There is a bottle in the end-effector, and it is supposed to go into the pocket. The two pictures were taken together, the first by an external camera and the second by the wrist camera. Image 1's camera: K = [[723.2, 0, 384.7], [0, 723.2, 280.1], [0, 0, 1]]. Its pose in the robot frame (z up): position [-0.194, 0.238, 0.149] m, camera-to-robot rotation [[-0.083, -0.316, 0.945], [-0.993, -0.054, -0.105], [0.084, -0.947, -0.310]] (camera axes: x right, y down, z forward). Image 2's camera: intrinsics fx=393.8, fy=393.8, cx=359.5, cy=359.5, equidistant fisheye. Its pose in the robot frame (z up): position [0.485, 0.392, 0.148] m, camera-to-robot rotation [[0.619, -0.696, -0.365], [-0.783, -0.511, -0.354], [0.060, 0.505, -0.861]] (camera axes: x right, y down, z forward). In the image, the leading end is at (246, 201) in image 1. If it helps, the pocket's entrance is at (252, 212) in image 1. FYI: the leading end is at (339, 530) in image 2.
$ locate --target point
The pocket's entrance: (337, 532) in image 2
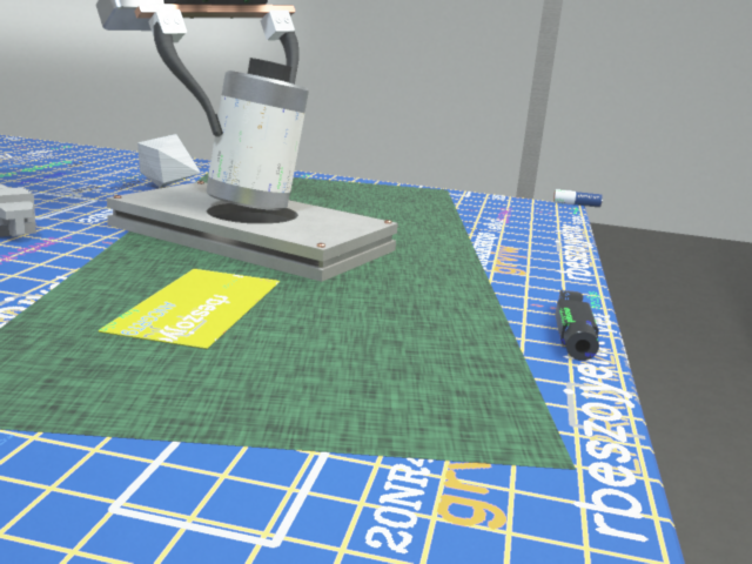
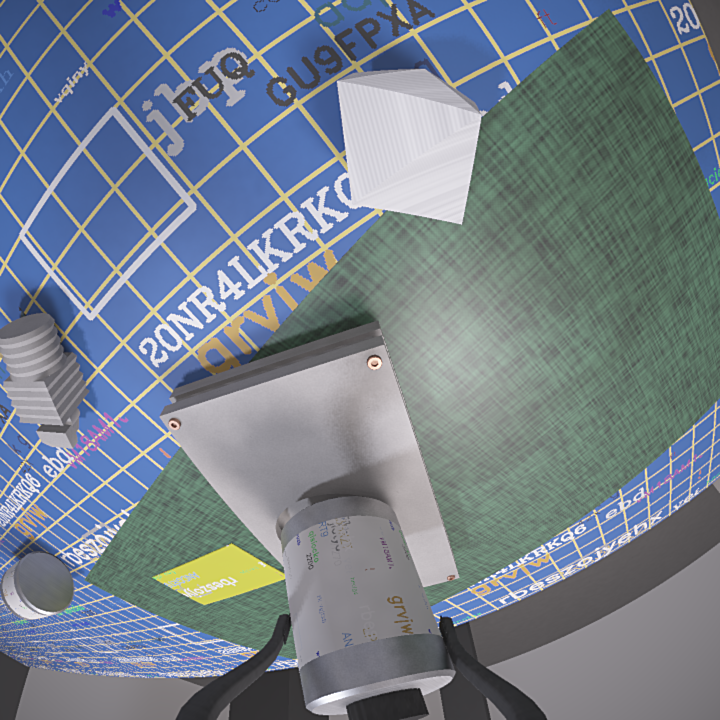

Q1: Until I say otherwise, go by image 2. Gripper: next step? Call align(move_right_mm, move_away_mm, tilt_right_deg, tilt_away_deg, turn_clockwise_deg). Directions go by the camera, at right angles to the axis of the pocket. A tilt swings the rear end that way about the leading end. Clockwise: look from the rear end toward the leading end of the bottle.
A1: align(-1.2, 10.5, -9, 0, 0)

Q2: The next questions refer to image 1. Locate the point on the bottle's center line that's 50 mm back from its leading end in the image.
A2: (258, 134)

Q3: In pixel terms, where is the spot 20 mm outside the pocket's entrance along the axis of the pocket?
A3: (253, 186)

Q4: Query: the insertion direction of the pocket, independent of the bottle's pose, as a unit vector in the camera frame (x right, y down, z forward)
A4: [-0.08, 0.95, 0.31]

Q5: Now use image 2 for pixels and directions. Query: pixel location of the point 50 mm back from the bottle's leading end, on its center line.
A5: (360, 616)

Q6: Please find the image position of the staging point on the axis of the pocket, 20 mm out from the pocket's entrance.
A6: (337, 562)

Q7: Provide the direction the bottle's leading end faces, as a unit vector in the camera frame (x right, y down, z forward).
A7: [-0.22, -0.50, 0.84]

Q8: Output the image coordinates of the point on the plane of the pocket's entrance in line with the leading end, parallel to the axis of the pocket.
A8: (338, 521)

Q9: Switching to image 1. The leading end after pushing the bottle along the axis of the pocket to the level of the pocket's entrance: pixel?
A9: (246, 209)

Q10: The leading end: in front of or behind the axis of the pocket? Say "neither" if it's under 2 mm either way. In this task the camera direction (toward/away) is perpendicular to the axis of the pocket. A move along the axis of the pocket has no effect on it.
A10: behind

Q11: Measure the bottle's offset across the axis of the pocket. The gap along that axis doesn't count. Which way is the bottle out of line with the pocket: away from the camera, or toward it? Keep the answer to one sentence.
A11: It is out of line away from the camera.
